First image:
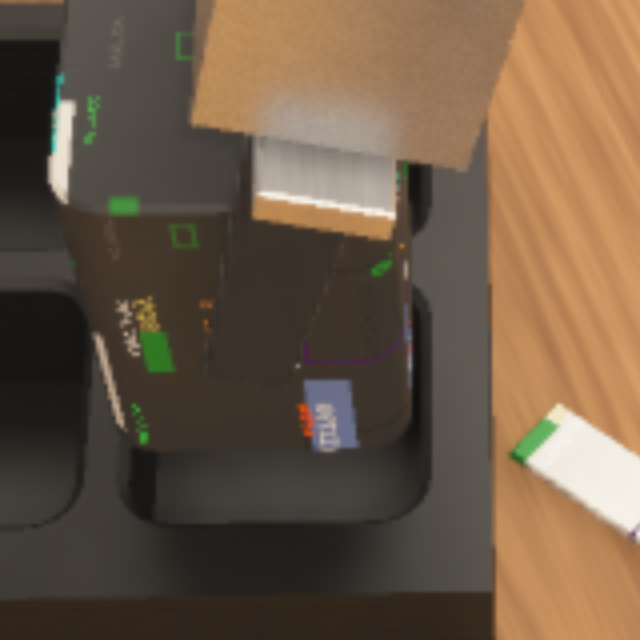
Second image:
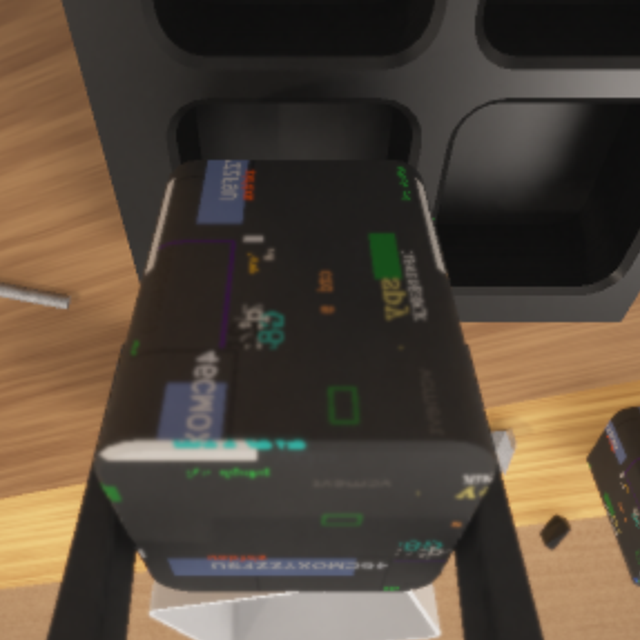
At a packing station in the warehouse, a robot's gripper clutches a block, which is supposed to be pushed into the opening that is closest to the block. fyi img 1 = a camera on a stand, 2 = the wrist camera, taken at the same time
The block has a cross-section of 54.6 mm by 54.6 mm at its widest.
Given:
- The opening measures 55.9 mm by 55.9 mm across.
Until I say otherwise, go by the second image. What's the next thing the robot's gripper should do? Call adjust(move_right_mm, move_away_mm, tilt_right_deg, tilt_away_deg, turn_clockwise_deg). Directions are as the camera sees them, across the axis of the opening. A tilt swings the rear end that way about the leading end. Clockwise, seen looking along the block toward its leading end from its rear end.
adjust(-0.2, 0.1, 0, 0, 0)
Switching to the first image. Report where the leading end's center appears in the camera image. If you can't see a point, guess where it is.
[266, 332]
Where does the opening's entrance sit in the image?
[277, 396]
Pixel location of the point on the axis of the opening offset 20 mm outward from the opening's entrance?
[267, 333]
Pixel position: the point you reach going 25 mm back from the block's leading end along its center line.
[252, 246]
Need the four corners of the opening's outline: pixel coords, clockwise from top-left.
[139, 282], [421, 280], [421, 514], [124, 518]
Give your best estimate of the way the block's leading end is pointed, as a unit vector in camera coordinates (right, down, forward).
[-0.05, 0.46, 0.89]
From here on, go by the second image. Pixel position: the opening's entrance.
[294, 212]
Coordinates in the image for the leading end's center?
[295, 261]
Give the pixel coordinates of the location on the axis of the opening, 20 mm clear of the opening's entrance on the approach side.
[294, 262]
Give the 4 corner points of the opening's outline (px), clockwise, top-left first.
[168, 107], [419, 107], [388, 291], [200, 291]
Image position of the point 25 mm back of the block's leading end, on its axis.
[295, 339]
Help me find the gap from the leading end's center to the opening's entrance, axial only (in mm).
19.9 mm
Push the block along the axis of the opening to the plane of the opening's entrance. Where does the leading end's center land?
[295, 212]
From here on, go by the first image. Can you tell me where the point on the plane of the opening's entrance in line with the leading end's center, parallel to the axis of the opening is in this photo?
[277, 395]
